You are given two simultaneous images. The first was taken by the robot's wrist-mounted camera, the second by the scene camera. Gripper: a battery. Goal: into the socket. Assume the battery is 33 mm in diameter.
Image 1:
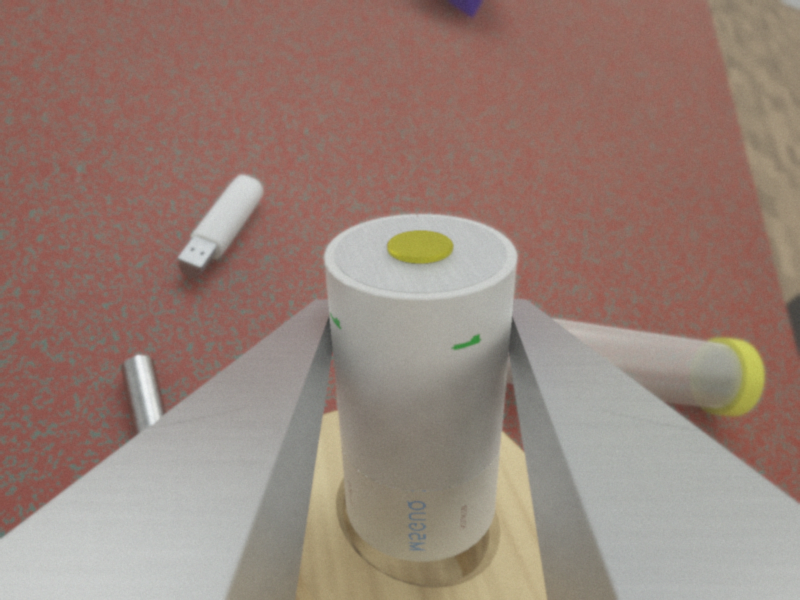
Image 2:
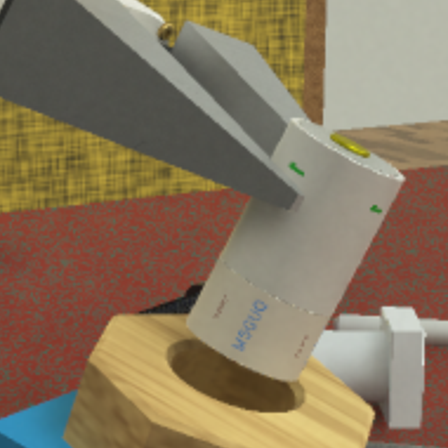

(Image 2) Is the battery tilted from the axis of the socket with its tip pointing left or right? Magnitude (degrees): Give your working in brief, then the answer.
Tip at (241, 350)
50 mm back along its center line: (329, 184)
If it were straight, that would be at (301, 182)
The difference has a component of 27.2 px right
At about 3.9 px/mm, that's 27.2 / 3.9 = 7.0 mm
Its back end leans asin(7.0 / 50) = 8° that way, so its tip points left
Answer: Left, 8°
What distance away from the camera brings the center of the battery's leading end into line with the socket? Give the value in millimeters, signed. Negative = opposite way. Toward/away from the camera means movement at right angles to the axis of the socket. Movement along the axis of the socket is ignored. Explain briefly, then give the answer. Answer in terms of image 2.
Image 2: tip at (241, 350), socket at (236, 375)
Image 1: tip at (420, 498), socket at (419, 511)
Let g be the gap along the axis, d the offset away from image 2's camera, and s the offset to the right in image 2
s ≈ -0.8 mm
In image 2 it looks 6.6 mm out along the axis: 0.91 g + 0.41 d = 6.6
In image 1 it looks 2.6 mm out along the axis: 0.68 g - 0.59 d + 0.43 s = 2.6
Solving: g = 6.3 mm, d = 2.2 mm
Answer: -2.2
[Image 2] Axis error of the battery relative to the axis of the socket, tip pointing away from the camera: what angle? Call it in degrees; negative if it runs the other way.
-11
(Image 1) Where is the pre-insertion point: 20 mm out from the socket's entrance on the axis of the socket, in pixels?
(440, 447)
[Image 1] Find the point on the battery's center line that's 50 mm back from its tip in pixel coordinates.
(420, 304)
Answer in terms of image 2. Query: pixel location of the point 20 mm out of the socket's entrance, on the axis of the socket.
(259, 309)
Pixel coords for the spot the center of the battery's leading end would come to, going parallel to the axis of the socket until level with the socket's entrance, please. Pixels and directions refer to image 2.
(234, 371)
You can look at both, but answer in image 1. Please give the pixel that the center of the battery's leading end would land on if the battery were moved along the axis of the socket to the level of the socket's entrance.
(414, 517)
